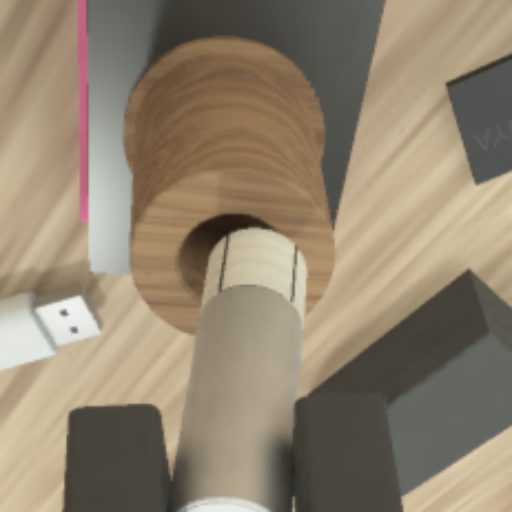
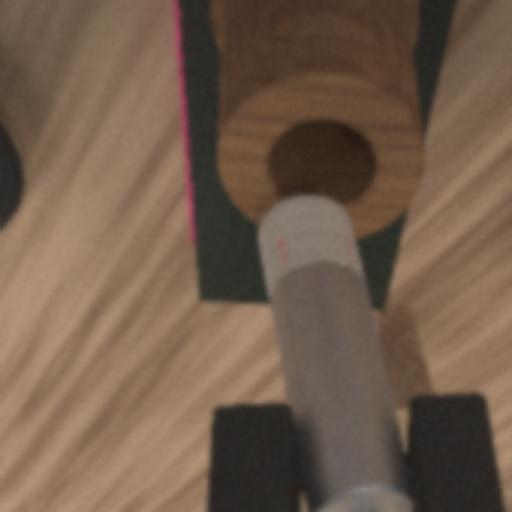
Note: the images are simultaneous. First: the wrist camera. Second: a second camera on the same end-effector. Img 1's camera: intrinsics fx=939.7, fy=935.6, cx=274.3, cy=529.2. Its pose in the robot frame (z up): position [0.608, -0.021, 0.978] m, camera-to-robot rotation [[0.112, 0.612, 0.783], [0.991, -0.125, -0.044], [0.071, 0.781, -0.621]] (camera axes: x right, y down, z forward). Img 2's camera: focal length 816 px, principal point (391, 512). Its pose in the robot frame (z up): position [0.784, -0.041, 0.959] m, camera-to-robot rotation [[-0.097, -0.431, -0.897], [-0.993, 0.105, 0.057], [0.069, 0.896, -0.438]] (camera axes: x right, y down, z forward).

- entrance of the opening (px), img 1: (233, 264)
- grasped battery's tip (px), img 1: (257, 269)
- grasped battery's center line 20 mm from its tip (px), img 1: (247, 361)
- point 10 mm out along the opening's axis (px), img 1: (236, 305)
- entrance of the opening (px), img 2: (323, 169)
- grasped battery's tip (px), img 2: (304, 230)
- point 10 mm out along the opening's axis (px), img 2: (325, 217)
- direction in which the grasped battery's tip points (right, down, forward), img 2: [-0.20, -0.88, 0.43]
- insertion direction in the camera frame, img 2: [-0.07, -0.90, 0.44]
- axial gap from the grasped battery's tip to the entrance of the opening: 8 mm
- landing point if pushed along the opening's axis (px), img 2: (303, 193)
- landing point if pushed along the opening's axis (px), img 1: (254, 238)

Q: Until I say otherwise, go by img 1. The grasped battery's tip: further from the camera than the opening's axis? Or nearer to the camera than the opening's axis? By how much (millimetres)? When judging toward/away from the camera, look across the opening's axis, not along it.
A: 4 mm nearer

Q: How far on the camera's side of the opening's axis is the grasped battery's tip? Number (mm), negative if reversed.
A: 4

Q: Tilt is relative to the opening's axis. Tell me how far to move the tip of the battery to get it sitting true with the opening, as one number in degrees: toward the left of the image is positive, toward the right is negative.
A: 7°

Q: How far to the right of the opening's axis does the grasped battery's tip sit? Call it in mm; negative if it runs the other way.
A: 4

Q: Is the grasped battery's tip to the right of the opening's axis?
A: yes

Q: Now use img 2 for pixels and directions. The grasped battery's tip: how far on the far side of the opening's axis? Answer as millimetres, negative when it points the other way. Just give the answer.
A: 5

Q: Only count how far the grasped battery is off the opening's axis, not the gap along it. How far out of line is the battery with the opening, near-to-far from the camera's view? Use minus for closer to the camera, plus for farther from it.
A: +5 mm

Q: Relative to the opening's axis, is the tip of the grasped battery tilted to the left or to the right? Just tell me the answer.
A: left

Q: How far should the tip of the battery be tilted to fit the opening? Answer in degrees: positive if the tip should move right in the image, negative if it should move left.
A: +7°
